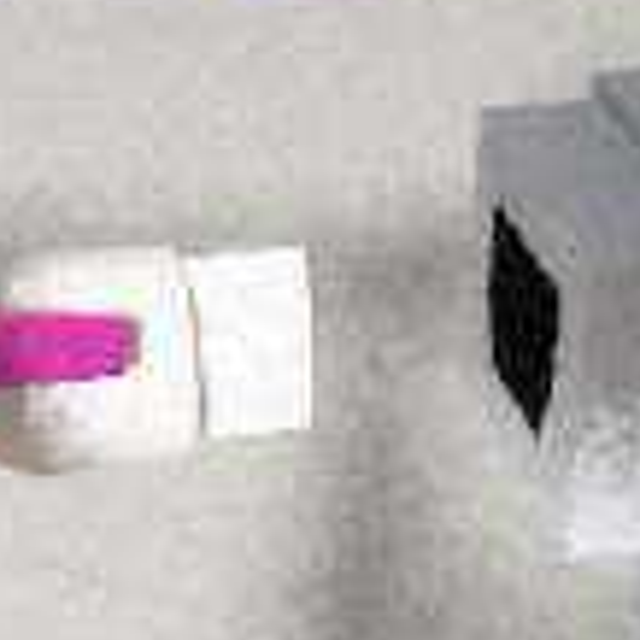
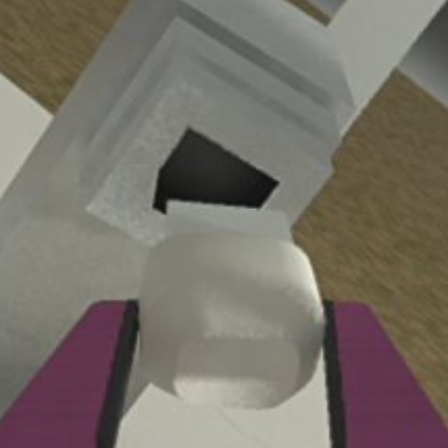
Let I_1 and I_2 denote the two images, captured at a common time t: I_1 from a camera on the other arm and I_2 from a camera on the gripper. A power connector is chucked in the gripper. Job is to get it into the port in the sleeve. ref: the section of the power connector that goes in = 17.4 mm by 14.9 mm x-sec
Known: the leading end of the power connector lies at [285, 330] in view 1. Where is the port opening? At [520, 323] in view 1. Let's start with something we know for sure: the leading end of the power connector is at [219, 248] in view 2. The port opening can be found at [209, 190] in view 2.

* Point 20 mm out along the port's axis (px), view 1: [300, 341]
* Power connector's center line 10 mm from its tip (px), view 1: [172, 343]
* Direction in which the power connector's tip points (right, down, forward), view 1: [0.96, -0.08, 0.26]
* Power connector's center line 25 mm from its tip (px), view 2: [233, 349]
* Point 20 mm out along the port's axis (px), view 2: [210, 249]
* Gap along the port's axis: 22 mm
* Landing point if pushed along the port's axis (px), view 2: [217, 185]
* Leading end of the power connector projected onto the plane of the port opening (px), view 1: [524, 310]
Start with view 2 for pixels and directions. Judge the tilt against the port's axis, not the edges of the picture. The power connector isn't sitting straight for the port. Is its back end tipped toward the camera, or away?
Away
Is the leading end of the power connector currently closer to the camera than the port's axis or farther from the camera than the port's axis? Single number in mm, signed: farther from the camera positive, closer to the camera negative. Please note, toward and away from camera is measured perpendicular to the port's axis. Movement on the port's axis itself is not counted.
-1
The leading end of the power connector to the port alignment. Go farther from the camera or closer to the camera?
Farther
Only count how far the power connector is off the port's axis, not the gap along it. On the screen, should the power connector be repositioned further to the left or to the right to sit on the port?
It should be repositioned further to the left.
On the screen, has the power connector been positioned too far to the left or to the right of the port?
It has been positioned too far to the right.
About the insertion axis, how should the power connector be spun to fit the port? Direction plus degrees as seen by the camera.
CW 25°
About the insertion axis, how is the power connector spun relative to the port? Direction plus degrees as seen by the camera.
CCW 25°
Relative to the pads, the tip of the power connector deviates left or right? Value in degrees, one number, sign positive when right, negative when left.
-7
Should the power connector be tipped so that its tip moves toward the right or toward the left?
Its tip should move toward the right.
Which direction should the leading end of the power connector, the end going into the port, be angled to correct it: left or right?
right
